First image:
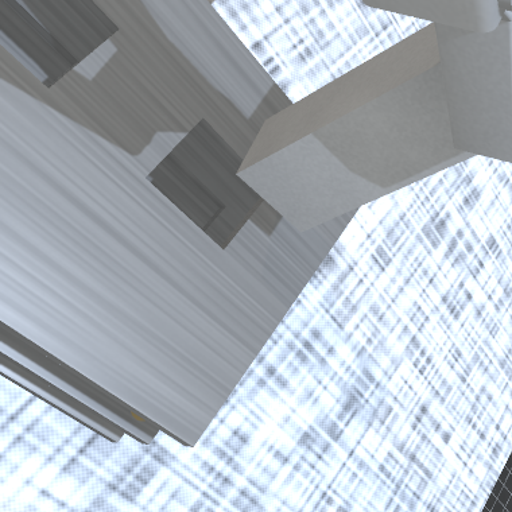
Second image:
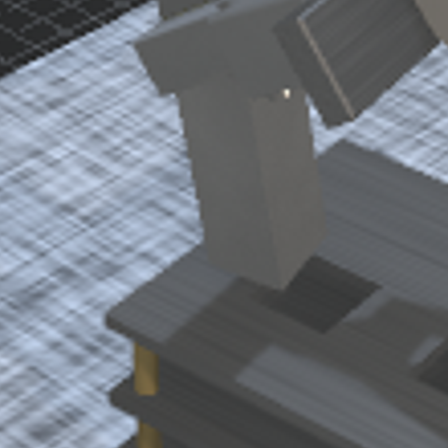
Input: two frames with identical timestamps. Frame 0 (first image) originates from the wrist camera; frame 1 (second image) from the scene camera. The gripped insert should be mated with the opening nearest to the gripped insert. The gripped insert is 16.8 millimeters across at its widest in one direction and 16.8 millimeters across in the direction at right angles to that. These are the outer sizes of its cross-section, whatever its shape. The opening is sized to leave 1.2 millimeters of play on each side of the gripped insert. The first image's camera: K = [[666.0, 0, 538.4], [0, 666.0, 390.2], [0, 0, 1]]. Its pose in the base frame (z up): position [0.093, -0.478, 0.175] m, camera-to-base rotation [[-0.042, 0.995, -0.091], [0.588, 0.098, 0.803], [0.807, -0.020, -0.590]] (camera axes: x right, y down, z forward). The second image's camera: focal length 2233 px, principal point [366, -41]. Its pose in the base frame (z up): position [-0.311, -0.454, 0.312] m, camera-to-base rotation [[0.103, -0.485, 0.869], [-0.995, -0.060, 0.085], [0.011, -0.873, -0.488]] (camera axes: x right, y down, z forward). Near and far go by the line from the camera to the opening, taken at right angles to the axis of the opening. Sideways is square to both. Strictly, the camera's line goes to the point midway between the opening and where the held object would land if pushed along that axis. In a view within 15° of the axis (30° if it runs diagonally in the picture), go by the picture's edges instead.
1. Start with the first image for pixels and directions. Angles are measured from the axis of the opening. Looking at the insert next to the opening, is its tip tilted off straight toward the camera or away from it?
Its tip is tilted off toward the camera.

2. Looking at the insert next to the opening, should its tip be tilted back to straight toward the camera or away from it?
Its tip should be tilted back away from the camera.

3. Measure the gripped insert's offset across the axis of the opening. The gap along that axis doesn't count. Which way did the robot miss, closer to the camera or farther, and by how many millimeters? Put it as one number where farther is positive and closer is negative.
+8 mm

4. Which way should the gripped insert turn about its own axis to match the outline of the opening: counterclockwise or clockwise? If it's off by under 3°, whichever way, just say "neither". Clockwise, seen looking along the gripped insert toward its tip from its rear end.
clockwise

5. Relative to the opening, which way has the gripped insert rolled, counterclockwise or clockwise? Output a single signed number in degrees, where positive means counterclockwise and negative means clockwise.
6

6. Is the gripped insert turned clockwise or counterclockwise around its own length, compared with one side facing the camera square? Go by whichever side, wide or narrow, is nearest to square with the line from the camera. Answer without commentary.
counterclockwise
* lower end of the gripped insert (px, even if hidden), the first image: [280, 178]
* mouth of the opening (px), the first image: [213, 184]
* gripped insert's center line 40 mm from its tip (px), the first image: [426, 103]
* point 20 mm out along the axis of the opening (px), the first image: [267, 163]
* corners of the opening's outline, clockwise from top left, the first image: [203, 117], [271, 190], [223, 250], [145, 177]
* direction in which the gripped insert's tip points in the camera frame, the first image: [-0.85, 0.18, 0.49]
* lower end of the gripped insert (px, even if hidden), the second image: [269, 251]
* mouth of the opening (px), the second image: [314, 291]
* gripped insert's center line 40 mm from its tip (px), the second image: [242, 100]
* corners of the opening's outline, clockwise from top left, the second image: [246, 297], [306, 250], [382, 286], [323, 334]
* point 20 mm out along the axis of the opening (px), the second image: [314, 209]
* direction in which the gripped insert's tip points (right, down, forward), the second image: [0.10, 0.78, 0.62]
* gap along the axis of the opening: 0.011 m
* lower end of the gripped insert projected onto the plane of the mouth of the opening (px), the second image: [269, 295]
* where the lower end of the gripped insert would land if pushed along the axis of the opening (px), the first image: [252, 188]
